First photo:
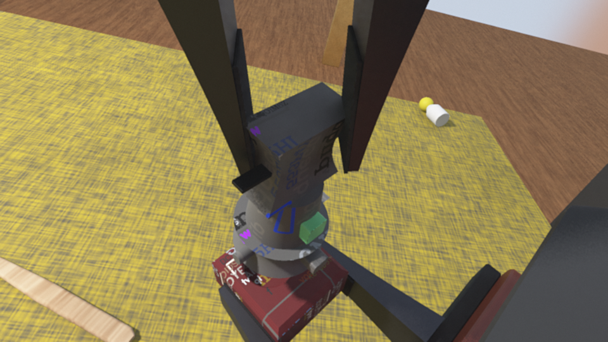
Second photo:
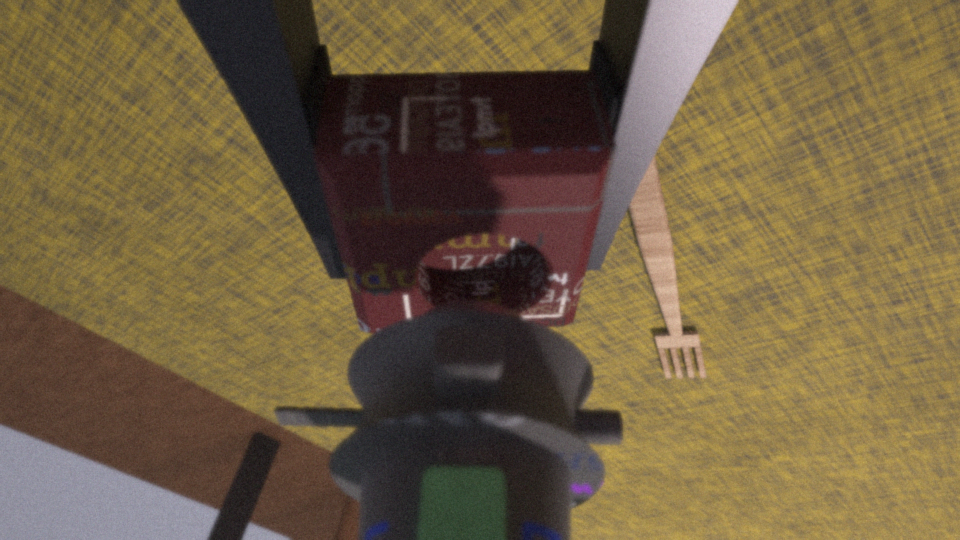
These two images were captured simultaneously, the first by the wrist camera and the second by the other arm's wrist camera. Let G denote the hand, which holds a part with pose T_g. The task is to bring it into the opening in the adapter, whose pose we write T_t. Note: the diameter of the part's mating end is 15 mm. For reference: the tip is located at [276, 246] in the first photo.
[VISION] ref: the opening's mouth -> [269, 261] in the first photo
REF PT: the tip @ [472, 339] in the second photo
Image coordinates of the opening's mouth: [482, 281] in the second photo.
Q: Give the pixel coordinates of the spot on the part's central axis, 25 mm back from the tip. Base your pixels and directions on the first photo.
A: [285, 198]
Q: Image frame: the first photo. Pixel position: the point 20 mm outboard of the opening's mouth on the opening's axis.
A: [268, 228]
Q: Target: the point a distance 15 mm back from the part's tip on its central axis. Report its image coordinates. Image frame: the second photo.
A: [467, 463]
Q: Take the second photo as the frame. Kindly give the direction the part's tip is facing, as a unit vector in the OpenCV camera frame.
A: [0.02, -0.74, 0.67]
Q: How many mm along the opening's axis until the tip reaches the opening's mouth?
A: 9.3 mm
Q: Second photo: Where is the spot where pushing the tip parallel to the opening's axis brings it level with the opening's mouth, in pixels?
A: [468, 276]
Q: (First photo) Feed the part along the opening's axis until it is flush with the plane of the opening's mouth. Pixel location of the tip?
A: [276, 260]
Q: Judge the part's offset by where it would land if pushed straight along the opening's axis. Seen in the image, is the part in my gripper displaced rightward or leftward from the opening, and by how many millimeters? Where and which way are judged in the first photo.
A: Rightward, 2.2 mm
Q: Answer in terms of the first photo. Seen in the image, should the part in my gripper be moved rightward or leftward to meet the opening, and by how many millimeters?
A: Leftward, 2.2 mm
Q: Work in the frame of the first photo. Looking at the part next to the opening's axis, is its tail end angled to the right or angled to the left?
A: Right
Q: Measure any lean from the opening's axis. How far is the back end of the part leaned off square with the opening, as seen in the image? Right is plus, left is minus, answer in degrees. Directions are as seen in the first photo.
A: 6°
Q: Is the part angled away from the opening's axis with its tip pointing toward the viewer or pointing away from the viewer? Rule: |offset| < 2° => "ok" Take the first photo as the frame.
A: ok
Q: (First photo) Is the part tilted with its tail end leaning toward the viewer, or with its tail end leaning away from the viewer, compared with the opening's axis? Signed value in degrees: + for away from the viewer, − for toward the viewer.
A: 0
